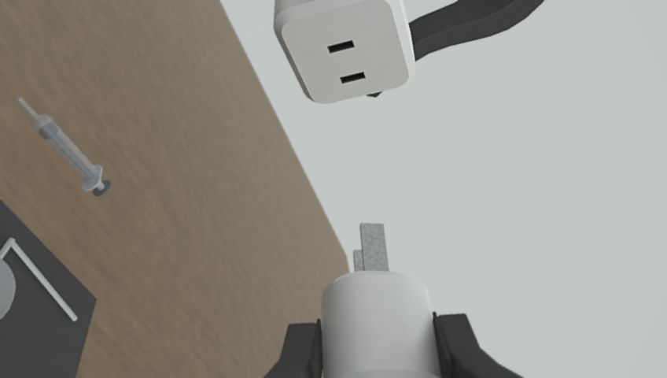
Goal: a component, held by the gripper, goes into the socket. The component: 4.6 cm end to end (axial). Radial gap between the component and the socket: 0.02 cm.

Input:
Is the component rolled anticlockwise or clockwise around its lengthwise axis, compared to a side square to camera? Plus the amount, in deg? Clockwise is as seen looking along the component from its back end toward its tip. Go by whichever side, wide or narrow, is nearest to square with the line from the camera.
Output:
clockwise, 12 deg
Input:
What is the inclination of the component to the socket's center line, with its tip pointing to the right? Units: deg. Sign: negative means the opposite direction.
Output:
-1
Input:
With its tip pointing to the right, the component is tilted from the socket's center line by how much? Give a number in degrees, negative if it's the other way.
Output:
-1
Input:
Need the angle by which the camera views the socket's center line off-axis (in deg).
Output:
42 deg
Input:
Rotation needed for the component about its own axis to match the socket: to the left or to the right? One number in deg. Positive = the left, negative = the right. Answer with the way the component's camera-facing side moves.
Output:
24
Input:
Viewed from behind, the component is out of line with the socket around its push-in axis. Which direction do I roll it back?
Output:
Counterclockwise
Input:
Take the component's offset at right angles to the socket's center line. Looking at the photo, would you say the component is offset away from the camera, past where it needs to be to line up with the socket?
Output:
Yes
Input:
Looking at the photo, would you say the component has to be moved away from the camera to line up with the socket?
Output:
No
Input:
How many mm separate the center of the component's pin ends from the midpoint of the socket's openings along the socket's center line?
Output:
47.9 mm
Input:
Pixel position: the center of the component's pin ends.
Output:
(367, 237)
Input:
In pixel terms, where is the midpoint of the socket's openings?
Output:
(347, 62)
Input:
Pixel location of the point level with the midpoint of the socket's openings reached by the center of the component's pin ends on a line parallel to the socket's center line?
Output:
(358, 111)
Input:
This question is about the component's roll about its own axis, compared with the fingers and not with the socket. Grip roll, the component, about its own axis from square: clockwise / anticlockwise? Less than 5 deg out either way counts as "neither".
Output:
clockwise
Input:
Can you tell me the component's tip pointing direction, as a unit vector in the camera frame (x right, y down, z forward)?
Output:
[-0.04, -0.77, 0.64]
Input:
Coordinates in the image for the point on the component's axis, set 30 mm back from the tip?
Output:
(377, 338)
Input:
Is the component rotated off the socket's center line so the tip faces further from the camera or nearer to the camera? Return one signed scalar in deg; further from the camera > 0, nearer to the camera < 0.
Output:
4
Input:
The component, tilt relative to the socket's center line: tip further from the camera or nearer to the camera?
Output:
further
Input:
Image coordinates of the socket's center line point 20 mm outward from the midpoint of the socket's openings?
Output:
(349, 112)
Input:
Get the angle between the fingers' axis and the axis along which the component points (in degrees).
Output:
37 deg
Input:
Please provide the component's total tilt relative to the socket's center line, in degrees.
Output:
4 deg
